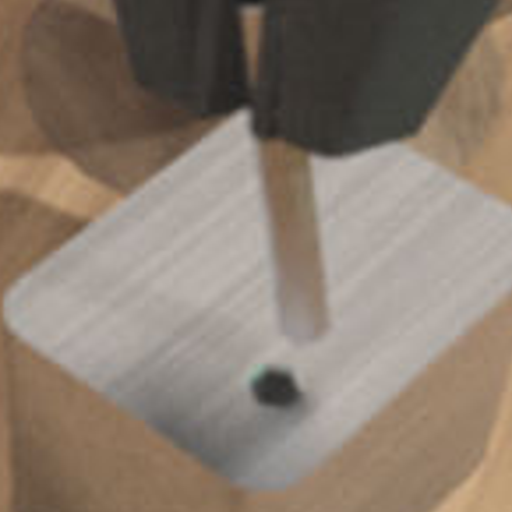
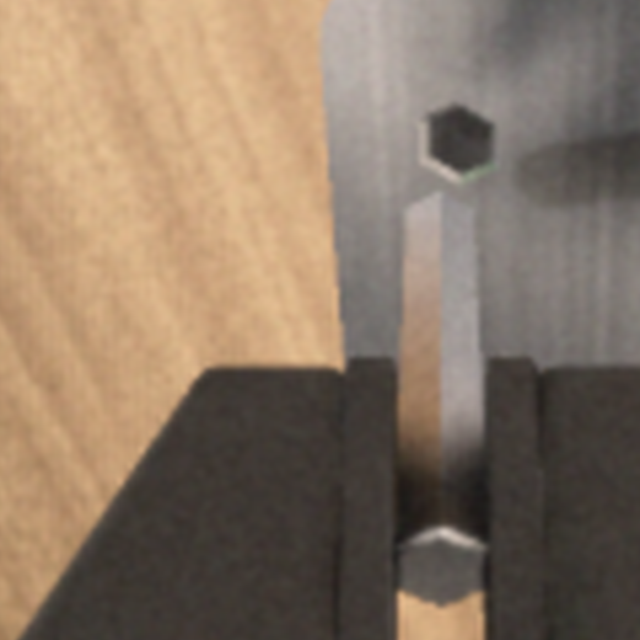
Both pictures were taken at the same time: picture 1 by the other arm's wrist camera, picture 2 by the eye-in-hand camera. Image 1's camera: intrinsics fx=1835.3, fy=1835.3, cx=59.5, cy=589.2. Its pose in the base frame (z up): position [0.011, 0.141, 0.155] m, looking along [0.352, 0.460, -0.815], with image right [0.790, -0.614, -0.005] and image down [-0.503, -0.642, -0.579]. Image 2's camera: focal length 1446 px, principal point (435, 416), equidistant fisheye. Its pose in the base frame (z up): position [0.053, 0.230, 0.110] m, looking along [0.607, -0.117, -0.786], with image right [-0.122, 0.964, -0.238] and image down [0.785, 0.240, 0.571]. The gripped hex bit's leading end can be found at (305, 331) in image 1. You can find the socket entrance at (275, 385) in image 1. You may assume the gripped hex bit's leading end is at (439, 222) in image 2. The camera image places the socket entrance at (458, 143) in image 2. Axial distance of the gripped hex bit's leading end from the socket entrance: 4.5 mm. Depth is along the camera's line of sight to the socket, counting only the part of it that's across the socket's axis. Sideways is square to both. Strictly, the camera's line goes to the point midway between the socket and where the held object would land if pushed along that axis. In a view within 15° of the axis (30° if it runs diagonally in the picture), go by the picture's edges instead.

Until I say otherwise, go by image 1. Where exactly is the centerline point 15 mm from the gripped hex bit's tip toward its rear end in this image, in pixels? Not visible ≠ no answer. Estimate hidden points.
(287, 191)
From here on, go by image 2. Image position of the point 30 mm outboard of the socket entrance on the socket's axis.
(310, 415)
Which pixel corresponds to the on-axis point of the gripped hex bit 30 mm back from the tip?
(441, 528)
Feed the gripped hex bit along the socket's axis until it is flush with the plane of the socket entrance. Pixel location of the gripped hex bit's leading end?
(456, 190)
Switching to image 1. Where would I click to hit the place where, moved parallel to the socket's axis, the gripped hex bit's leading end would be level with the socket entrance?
(300, 366)
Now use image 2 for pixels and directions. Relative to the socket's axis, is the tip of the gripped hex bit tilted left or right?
Left
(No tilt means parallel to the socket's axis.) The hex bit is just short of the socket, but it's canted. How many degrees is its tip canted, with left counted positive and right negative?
+12°
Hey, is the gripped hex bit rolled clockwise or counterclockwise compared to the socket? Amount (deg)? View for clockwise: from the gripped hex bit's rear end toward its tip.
Clockwise, 2°
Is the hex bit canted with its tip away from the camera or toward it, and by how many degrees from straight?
Tip away from the camera, 8°
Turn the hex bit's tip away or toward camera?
toward
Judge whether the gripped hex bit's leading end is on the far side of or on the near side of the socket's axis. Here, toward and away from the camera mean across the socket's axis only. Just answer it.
Far side
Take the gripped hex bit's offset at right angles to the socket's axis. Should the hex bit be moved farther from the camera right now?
No
